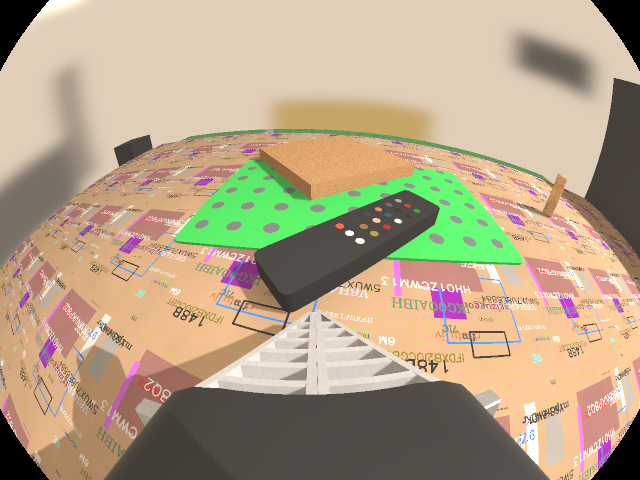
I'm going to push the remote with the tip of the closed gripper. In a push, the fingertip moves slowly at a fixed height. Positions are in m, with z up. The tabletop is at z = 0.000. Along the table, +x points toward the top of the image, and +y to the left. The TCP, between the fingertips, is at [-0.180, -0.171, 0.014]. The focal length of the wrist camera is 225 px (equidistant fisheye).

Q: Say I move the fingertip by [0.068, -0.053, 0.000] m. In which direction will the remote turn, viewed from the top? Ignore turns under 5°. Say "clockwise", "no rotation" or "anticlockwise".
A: no rotation

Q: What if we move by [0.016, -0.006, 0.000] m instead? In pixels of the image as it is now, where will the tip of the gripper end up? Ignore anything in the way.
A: [325, 300]

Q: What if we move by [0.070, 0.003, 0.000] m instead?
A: [313, 243]
